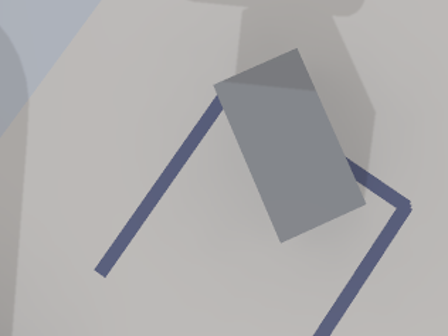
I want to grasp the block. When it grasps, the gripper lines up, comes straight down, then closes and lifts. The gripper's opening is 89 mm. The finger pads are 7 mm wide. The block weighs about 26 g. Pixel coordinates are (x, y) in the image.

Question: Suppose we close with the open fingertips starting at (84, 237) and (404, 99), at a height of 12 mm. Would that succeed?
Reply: Yes
